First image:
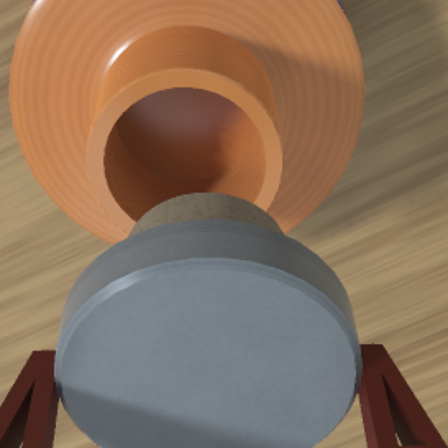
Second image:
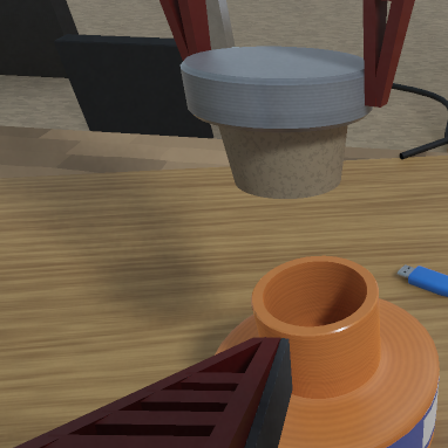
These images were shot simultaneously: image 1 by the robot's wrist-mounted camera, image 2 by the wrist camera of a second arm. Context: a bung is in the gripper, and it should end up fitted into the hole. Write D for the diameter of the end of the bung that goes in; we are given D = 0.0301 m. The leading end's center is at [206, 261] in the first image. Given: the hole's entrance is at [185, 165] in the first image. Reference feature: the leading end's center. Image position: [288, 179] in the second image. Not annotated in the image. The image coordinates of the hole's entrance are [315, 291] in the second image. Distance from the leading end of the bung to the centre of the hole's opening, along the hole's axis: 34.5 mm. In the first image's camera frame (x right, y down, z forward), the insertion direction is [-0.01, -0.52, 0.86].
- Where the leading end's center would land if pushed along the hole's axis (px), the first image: [205, 170]
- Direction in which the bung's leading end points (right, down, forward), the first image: [-0.01, -0.63, 0.77]

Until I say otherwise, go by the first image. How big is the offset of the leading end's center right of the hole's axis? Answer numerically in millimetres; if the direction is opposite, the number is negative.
3.9

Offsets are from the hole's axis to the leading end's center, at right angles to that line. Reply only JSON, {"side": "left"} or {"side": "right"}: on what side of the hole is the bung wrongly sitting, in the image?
{"side": "right"}

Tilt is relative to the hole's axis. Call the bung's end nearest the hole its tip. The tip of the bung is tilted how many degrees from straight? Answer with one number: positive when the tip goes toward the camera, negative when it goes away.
+8.1°

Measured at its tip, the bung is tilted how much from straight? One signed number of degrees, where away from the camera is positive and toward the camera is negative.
-8.1°
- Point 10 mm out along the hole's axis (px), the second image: [311, 264]
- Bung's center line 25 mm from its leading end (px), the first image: [208, 374]

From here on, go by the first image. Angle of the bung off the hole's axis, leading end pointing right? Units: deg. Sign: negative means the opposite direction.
-0.6

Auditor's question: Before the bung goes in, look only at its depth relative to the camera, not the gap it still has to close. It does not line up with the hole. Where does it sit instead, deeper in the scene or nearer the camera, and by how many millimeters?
Deeper in the scene, 0.9 mm

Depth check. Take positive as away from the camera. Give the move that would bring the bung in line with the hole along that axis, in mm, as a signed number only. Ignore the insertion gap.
-0.9
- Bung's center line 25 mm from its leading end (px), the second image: [279, 69]
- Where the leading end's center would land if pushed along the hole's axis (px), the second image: [305, 286]

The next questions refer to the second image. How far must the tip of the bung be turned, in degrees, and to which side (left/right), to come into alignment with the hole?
4.0 degrees, right

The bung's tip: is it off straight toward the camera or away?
Toward, by 7.0°.
